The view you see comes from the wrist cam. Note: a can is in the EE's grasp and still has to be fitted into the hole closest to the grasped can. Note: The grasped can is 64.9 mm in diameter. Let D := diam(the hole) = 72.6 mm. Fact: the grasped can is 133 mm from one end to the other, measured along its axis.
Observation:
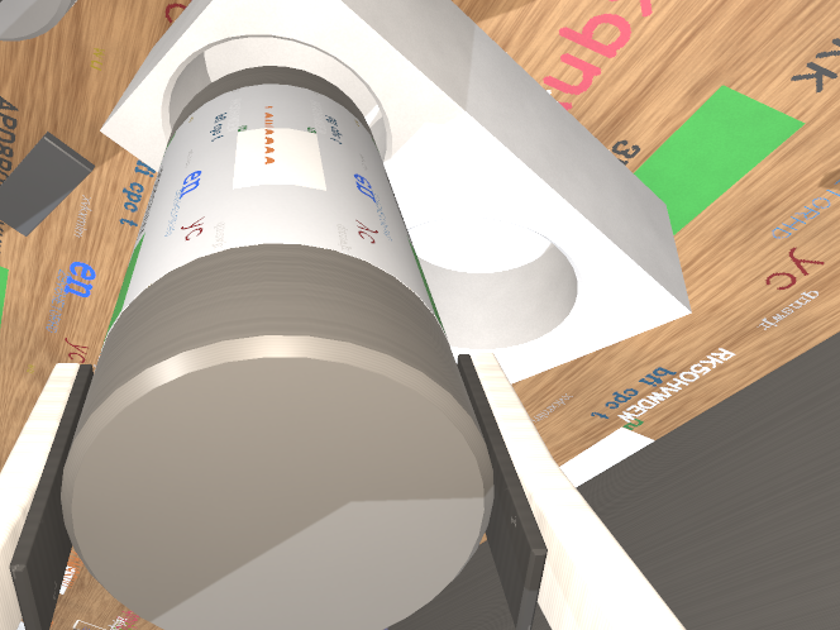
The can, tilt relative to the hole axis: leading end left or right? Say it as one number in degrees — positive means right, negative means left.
-8

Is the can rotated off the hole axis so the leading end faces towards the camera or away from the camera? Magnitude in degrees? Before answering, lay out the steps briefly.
Leading end at [271, 166]
50 mm back along its center line: [273, 245]
If it were straight, that would be at [229, 288]
The difference has a component of 43.4 px towards the camera
At about 2.51 px/mm, that's 43.4 / 2.51 = 17.3 mm
Its rear end leans asin(17.3 / 50) = 20° that way, so its leading end points away from the camera
Final answer: 20 degrees away

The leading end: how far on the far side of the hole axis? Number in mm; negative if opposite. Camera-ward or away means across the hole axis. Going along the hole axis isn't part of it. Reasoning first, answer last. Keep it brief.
Leading end at [271, 166], hole at [274, 138]
Gap along the axis ≈ 14.1 mm
Pushed straight in, it lands at [281, 138]
Its miss has a component of 2.9 px towards the camera
Scale that way ≈ 2.36 px/mm
Offset = 2.9 / 2.36 = 1.2 mm
Final answer: -1.2

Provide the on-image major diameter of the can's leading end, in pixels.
196

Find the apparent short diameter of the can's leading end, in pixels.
179

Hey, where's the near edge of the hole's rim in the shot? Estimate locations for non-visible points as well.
[305, 49]

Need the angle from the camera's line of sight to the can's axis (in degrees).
23

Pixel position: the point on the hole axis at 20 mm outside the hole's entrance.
[259, 178]

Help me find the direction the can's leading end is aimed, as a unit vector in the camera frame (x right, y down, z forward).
[-0.03, -0.43, 0.90]
